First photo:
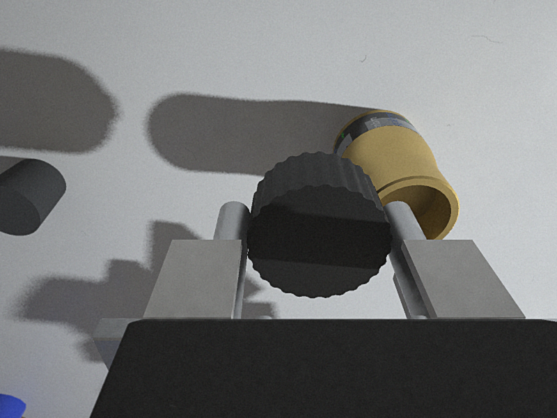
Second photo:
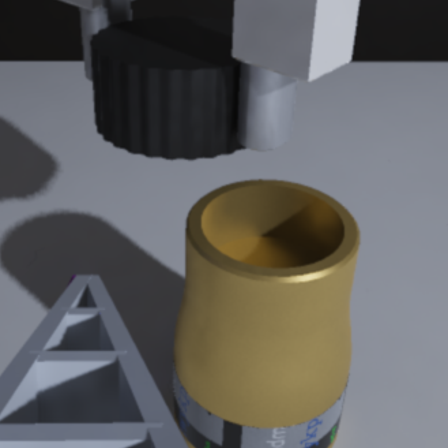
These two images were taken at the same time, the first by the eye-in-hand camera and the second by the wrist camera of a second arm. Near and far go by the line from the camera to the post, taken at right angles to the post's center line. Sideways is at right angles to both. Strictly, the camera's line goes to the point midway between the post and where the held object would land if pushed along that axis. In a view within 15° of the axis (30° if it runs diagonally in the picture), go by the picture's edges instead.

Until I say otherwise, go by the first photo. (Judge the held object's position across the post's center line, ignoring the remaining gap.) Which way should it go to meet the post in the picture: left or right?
Right
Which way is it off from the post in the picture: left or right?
Left
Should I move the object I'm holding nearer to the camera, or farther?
I should move it farther.
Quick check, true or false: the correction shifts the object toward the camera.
False
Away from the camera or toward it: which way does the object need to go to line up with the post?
away
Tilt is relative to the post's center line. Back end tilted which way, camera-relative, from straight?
Toward the camera.
